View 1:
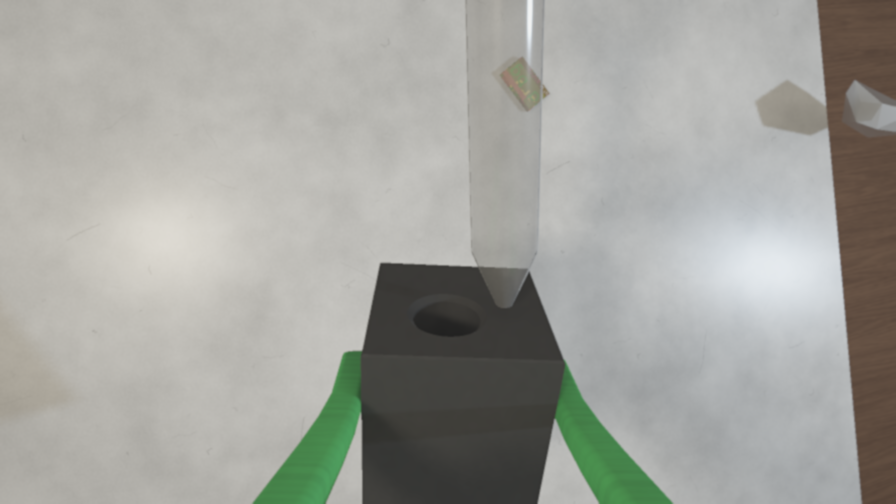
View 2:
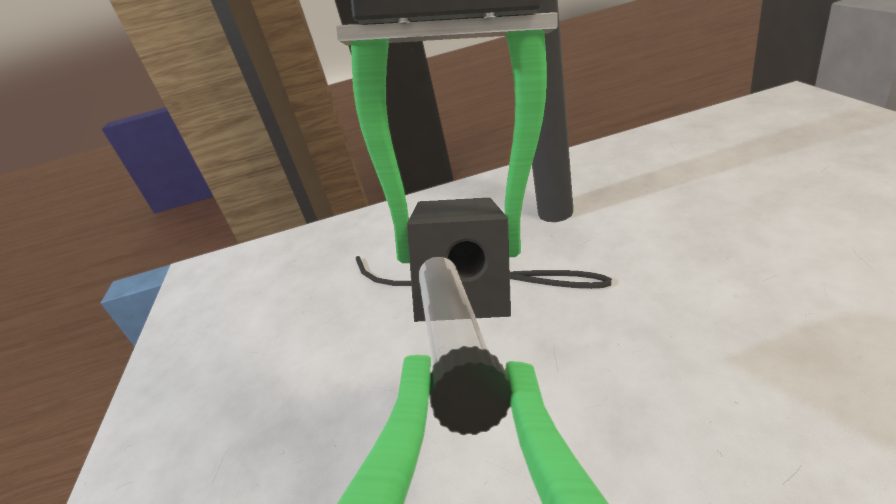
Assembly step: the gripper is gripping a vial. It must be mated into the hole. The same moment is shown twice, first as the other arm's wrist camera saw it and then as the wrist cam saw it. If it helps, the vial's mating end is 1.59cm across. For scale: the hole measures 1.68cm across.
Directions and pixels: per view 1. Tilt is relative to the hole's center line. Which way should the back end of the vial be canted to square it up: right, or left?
It should be canted right.

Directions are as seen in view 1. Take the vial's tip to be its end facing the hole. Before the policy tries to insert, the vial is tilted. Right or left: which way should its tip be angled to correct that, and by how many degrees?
Left, 6.2 degrees

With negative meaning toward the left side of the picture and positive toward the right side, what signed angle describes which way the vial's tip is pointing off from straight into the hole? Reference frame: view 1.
+6.2°

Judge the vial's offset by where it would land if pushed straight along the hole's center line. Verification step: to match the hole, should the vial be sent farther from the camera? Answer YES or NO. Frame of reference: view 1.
NO

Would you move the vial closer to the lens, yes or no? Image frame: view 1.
Yes

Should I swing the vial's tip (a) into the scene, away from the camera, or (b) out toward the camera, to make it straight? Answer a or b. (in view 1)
a

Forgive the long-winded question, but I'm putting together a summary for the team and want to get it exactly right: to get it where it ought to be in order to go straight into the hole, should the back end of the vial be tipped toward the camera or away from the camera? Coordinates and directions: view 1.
Toward

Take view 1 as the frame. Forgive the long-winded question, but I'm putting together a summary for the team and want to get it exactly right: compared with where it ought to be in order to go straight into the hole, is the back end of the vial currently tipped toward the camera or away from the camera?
Away

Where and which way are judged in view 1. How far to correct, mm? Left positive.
13.8 mm
